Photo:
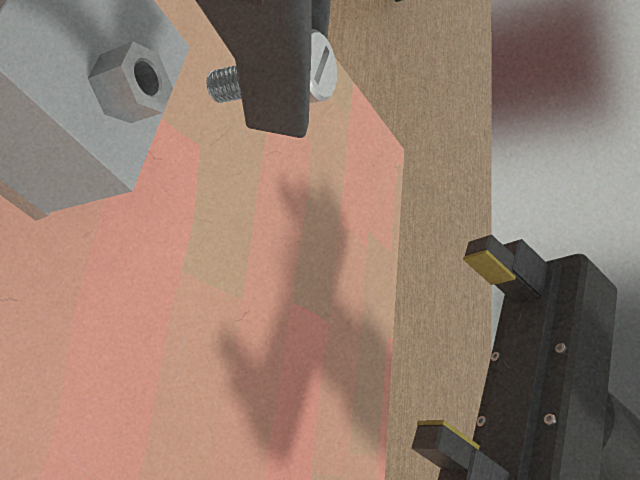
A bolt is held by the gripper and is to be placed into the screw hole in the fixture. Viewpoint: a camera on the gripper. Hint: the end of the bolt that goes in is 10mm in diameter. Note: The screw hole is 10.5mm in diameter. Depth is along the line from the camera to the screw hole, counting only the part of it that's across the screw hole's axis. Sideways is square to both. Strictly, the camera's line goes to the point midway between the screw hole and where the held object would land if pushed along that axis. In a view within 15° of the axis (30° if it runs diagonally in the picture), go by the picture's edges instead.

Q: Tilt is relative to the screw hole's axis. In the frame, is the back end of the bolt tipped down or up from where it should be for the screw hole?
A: down
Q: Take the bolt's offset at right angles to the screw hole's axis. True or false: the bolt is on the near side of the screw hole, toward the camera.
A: False
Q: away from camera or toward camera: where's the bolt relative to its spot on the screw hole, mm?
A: away from camera, 7 mm
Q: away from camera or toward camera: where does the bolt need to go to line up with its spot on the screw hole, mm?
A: toward camera, 7 mm
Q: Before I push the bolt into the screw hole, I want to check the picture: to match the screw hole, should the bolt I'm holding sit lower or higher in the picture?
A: higher
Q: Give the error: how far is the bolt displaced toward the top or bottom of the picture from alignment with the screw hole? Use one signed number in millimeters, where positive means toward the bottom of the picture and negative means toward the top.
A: +9 mm
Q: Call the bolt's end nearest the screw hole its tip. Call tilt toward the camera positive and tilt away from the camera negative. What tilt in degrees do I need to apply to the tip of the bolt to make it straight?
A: +6°
